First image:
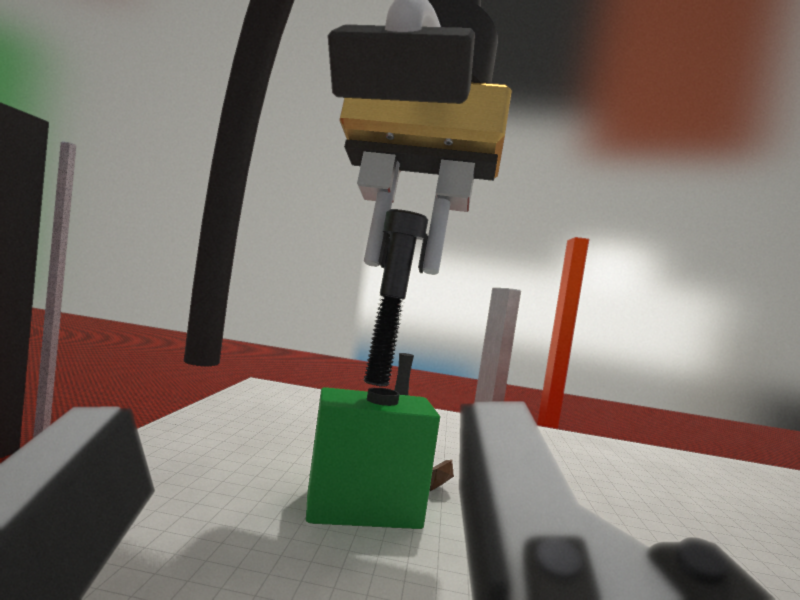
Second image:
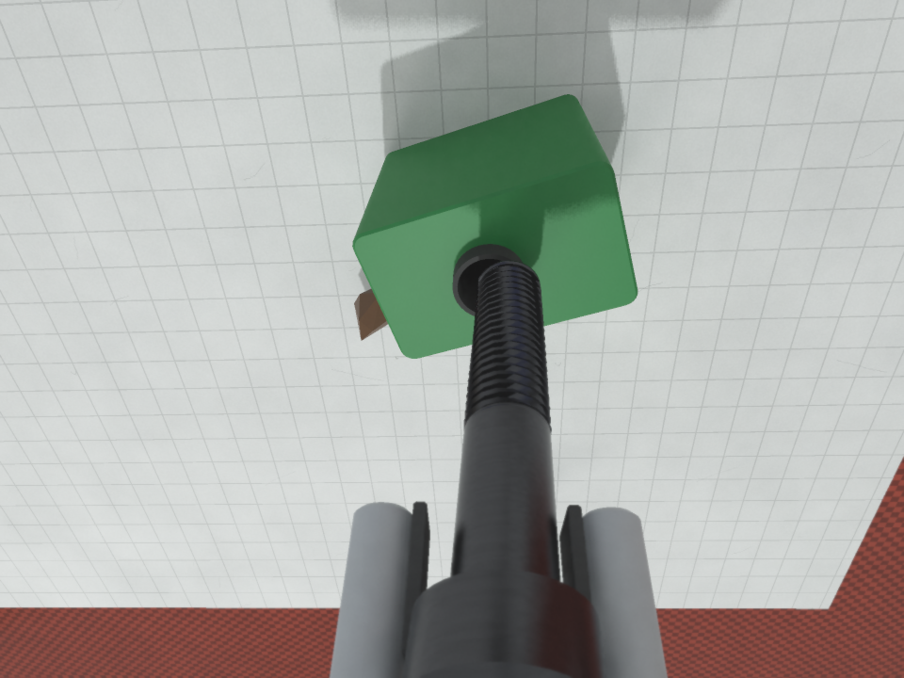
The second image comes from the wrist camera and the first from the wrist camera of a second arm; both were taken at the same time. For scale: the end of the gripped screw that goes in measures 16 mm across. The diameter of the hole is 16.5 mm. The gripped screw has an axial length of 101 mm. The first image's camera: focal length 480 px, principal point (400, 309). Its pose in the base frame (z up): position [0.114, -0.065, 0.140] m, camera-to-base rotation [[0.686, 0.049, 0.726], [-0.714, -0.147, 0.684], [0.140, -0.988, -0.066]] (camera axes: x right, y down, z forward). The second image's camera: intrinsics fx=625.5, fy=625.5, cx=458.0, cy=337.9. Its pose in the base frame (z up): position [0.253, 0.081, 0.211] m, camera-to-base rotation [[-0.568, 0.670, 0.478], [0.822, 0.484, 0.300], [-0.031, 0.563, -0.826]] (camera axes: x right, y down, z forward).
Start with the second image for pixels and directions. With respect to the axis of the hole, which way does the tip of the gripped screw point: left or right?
right
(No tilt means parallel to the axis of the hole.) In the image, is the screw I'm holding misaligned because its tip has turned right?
Yes
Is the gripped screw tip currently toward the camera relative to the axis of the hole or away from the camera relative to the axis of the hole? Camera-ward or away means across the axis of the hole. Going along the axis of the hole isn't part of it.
toward
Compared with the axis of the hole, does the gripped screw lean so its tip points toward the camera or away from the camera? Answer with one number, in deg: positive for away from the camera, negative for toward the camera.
-1
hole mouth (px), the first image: (383, 391)
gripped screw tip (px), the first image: (376, 383)
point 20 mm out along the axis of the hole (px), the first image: (388, 358)
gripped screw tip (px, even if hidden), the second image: (509, 287)
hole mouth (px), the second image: (489, 287)
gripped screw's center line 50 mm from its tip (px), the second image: (507, 428)
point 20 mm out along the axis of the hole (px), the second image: (490, 331)
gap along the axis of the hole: 5.0 mm
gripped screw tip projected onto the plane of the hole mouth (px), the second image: (508, 277)
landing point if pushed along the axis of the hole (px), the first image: (375, 391)
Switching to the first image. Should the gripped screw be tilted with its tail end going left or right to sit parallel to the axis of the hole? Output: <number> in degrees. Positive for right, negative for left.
-3
